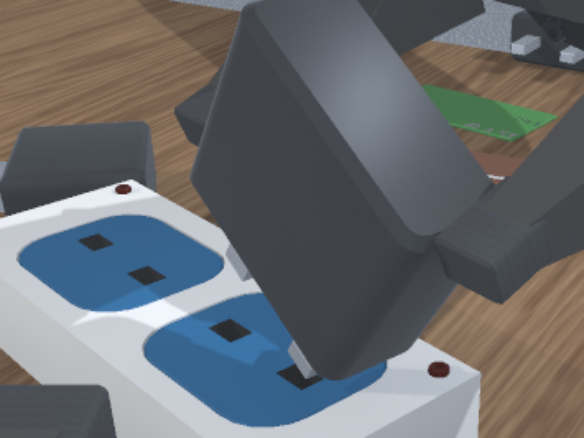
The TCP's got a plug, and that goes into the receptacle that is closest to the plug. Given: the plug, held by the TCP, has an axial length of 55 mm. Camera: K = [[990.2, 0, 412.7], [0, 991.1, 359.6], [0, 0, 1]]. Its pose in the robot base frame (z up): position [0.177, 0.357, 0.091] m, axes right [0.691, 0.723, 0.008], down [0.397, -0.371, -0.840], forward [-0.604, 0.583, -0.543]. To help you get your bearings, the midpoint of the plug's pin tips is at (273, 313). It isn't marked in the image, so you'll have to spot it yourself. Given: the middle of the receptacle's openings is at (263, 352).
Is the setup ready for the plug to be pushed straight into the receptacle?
Not yet. Swing the plug's top 18 degrees left and 28 degrees to the far side, pivoting on its bottom. Twist it 2 degrees counterclockwise, as seen from its top. Shift the plug 2.3 mm left and 3.5 mm to the far side. Then slide it straight in.
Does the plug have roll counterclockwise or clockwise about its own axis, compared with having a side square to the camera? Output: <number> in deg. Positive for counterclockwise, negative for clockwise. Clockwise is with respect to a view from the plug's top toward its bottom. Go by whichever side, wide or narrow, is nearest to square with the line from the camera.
-36
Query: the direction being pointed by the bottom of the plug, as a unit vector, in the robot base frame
[-0.54, 0.00, -0.84]
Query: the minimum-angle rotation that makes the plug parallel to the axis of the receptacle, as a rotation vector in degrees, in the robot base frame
[0, -33, 0]
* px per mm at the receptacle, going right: 5.3
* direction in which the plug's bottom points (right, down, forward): [-0.38, 0.49, 0.79]
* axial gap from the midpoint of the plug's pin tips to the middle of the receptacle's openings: 10.2 mm
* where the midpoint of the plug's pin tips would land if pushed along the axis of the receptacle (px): (276, 361)
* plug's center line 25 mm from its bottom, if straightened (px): (262, 185)
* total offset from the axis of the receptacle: 4.2 mm
